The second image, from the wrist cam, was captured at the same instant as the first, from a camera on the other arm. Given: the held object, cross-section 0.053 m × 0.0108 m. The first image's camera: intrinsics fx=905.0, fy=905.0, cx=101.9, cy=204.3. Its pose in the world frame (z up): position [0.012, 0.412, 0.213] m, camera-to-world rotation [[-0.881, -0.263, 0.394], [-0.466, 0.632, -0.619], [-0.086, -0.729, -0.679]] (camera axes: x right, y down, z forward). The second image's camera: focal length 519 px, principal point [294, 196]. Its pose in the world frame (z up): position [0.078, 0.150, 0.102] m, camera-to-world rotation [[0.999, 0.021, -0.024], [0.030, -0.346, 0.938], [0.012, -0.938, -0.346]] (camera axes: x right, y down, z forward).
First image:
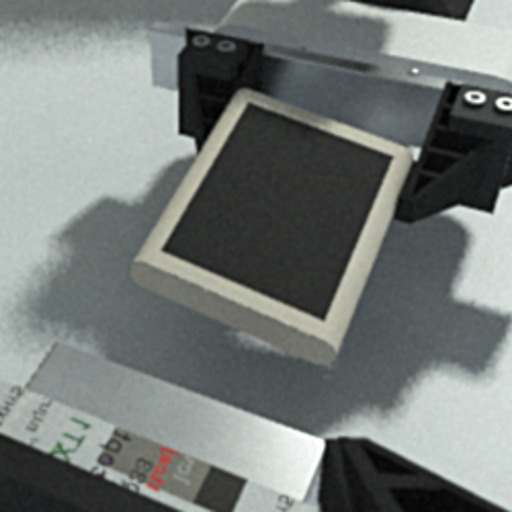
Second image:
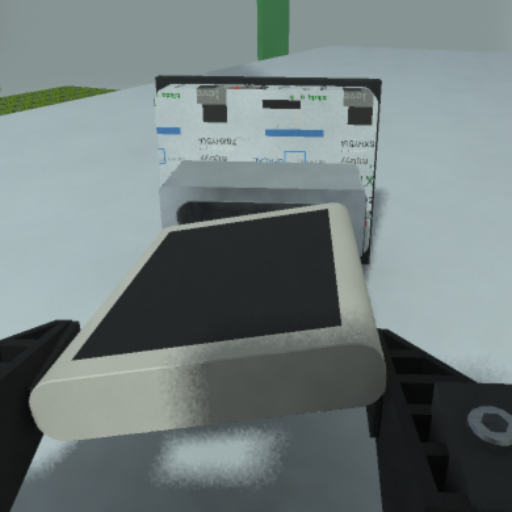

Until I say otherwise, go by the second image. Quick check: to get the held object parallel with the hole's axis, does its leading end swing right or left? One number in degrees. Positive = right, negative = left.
-1
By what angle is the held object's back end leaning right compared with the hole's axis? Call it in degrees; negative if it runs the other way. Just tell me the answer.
-1
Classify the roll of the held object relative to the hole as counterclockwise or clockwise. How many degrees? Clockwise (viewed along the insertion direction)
10° counterclockwise
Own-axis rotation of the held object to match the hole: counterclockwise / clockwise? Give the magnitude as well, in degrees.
10° clockwise
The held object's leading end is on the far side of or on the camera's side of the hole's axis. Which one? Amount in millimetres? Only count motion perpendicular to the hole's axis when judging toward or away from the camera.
8.2 mm to the camera's side
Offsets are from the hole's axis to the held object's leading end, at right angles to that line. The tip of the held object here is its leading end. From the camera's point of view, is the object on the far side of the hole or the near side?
The near side
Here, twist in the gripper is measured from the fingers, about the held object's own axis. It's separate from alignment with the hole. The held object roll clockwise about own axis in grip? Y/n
No
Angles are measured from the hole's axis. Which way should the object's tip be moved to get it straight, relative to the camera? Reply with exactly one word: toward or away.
toward
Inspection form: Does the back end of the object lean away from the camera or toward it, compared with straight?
The back end leans 4° toward the camera.
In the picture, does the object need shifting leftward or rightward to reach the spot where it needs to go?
It needs shifting rightward.
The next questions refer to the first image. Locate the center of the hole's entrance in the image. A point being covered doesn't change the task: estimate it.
[184, 419]
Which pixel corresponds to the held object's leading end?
[229, 313]
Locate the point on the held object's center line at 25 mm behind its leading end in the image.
[266, 239]
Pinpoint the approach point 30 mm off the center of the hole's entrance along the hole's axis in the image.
[234, 325]
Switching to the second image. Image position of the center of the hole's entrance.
[262, 222]
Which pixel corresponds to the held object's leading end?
[253, 233]
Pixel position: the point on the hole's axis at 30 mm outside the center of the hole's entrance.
[252, 266]
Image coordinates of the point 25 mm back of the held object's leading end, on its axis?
[242, 270]
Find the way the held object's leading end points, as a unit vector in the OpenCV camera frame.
[0.03, -0.27, 0.96]
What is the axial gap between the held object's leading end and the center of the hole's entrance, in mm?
26.8
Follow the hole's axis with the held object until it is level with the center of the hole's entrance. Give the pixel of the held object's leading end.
[262, 198]
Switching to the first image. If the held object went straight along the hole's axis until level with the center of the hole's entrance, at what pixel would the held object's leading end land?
[183, 398]
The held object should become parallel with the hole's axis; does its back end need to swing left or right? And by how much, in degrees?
1° right
